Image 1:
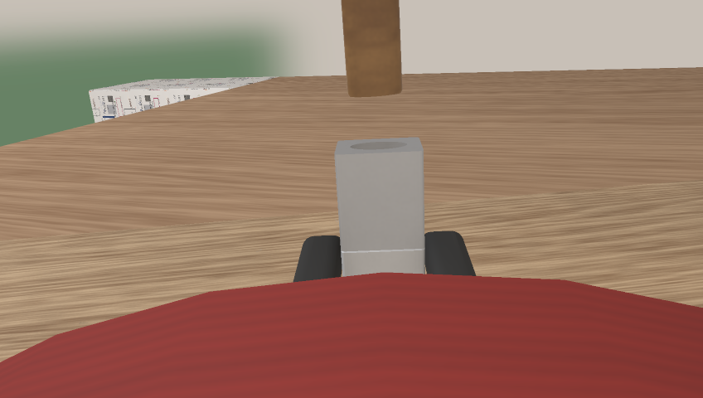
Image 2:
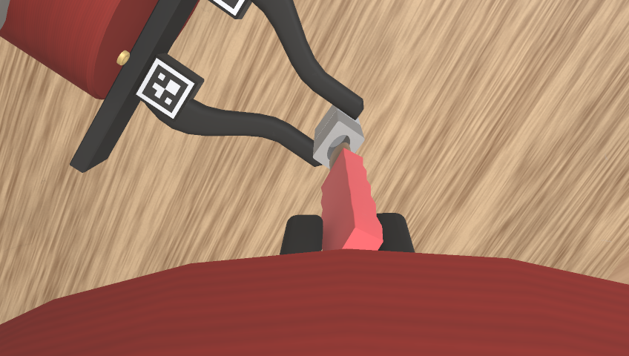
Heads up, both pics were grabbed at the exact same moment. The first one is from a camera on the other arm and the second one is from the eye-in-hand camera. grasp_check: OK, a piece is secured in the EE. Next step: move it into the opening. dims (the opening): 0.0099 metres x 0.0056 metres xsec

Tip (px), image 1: (375, 94)
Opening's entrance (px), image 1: (378, 145)
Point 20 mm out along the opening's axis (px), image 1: (373, 24)
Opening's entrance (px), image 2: (338, 148)
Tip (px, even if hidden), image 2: (339, 155)
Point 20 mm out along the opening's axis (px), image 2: (340, 168)
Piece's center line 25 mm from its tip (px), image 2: (343, 183)
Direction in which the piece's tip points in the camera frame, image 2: [0.01, -0.32, 0.95]
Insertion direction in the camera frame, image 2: [0.01, -0.34, 0.94]
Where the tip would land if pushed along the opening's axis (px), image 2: (338, 147)
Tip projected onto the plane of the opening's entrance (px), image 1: (377, 145)
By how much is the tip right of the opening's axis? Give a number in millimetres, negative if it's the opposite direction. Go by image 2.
0
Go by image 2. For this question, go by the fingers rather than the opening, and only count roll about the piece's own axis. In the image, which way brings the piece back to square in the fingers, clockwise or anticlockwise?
anticlockwise
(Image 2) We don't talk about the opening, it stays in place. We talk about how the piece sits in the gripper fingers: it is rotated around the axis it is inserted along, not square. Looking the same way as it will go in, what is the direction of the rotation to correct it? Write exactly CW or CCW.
CCW
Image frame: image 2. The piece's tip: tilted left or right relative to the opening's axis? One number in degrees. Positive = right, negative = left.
-0.4
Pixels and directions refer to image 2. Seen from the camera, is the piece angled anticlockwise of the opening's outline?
Yes
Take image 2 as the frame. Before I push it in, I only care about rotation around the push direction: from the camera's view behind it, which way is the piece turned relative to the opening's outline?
Counterclockwise
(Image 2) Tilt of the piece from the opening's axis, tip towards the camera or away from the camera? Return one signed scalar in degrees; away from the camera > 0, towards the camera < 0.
0.6
